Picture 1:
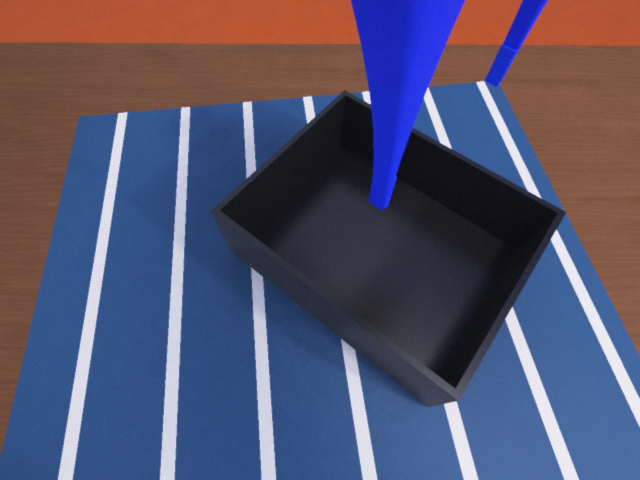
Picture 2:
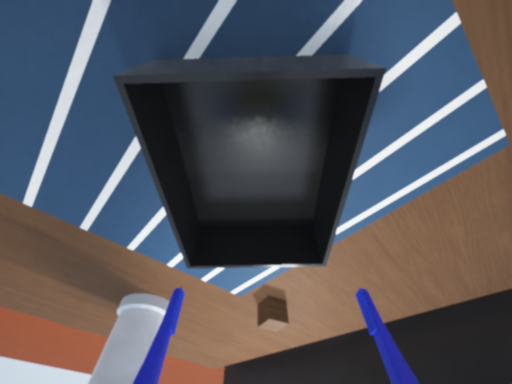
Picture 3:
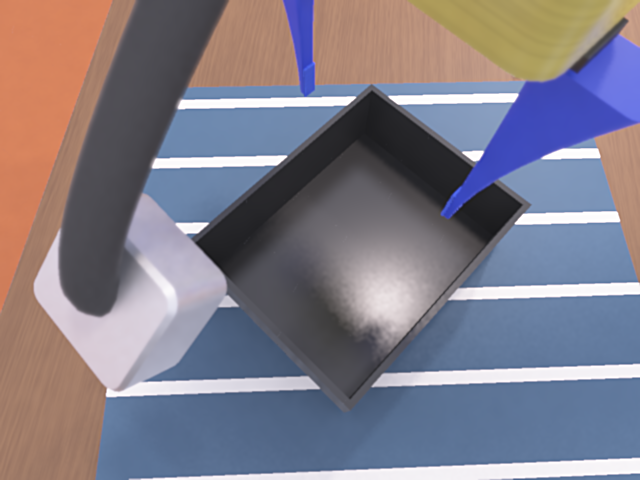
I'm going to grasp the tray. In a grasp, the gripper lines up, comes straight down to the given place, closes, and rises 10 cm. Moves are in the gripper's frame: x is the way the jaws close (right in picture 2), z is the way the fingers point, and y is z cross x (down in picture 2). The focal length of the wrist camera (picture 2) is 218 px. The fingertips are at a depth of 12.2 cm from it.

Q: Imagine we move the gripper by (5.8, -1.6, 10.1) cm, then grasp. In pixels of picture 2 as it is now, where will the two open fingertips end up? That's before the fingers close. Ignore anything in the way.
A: (275, 169) and (385, 170)

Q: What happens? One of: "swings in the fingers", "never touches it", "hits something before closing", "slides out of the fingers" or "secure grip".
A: secure grip

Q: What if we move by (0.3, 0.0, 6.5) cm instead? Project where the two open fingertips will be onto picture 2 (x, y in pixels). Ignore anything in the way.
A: (209, 210) and (331, 211)

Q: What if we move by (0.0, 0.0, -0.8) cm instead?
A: (179, 304) and (361, 305)
